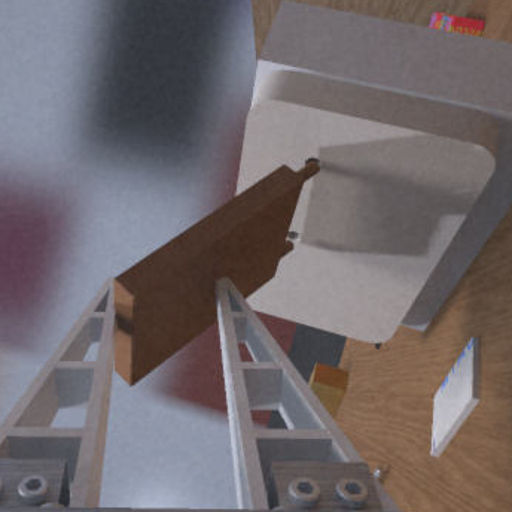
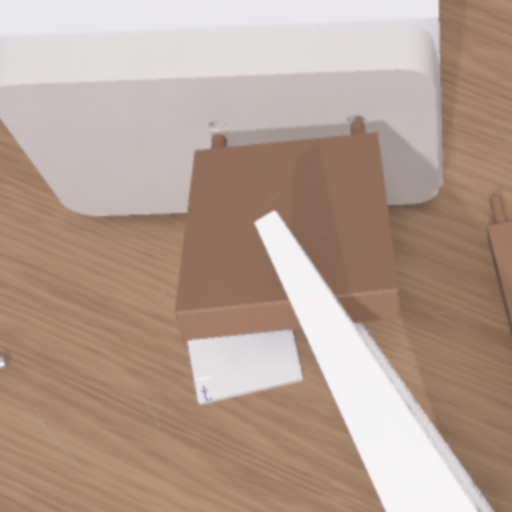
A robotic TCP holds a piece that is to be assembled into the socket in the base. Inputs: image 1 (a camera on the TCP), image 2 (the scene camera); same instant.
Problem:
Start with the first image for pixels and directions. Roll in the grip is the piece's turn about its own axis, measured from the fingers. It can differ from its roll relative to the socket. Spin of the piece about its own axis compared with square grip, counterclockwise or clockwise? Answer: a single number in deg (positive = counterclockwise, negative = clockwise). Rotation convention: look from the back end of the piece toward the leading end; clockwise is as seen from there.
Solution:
-5
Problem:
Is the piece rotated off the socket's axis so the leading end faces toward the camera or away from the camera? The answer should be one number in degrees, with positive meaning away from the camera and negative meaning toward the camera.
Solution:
5
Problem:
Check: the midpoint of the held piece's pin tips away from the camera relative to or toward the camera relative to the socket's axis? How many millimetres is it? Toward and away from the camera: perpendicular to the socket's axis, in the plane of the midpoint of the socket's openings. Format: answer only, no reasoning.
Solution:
0 mm
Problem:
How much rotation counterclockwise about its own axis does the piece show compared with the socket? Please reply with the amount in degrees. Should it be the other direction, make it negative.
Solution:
0
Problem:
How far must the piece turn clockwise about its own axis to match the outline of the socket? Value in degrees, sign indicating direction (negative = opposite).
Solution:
0
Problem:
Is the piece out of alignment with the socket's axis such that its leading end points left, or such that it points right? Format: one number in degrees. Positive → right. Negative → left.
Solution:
29
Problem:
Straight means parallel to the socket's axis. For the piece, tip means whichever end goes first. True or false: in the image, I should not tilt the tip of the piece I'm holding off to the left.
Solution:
False
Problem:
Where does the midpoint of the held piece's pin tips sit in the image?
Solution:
(302, 207)
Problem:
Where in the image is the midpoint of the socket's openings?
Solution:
(302, 202)
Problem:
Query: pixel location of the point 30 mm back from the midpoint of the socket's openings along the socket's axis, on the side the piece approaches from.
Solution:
(281, 274)
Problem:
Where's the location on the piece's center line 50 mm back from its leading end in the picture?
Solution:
(193, 286)
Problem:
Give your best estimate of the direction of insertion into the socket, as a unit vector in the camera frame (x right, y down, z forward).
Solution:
[0.34, -0.80, 0.49]
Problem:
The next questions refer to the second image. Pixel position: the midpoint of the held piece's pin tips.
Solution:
(288, 132)
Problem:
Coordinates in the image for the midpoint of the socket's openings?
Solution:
(287, 123)
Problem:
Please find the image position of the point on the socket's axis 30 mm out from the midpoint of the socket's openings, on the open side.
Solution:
(285, 225)
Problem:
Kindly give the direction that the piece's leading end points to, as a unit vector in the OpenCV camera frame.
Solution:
[-0.09, -0.65, 0.75]
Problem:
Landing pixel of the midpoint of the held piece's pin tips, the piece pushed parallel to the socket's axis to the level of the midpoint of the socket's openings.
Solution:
(288, 124)
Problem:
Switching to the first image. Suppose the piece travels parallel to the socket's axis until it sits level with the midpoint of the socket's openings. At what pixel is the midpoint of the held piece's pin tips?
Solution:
(304, 202)
